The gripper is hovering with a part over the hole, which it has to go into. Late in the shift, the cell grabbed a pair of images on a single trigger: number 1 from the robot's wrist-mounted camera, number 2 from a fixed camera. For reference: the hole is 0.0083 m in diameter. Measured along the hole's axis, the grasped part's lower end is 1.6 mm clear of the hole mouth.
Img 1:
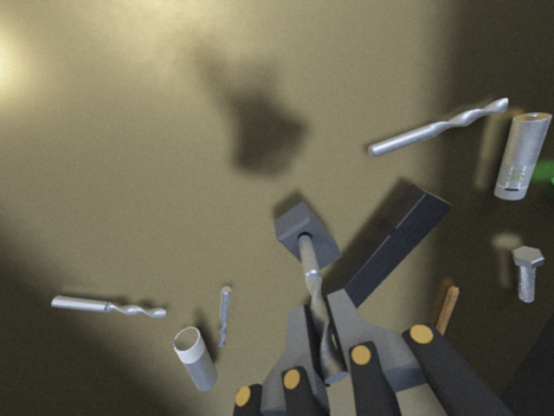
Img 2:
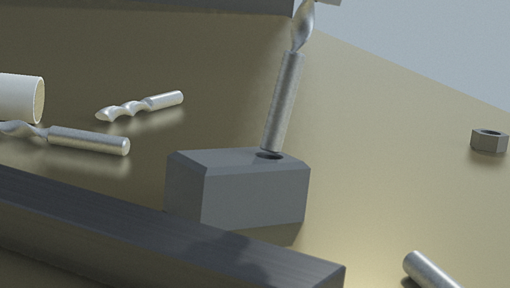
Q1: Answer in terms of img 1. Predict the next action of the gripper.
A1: Swing the part's tail end 3° right and 9° to the far side, pivoting on its leading end. Move the part 0.6 mm right. Then slide it straight in.

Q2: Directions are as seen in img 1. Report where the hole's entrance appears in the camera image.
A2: [304, 238]

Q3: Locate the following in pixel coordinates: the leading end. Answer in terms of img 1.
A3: [304, 240]

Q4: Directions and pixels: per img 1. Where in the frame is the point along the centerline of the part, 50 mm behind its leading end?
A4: [320, 307]

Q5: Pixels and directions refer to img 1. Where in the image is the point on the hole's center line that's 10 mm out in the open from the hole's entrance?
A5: [308, 249]

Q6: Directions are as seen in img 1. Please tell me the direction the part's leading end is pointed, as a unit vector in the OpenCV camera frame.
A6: [0.00, -0.37, 0.93]

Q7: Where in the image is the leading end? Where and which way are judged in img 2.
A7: [269, 150]

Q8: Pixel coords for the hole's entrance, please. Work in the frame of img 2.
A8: [269, 155]

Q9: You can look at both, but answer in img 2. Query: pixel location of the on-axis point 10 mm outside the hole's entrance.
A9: [272, 126]

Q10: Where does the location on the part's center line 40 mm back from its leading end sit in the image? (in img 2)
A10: [300, 32]

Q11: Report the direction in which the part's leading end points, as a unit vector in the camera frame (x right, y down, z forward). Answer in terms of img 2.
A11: [-0.25, 0.96, 0.14]

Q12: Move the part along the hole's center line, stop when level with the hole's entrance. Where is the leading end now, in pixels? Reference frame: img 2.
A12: [268, 155]

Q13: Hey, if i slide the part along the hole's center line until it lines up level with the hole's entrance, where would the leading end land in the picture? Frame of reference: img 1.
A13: [303, 238]
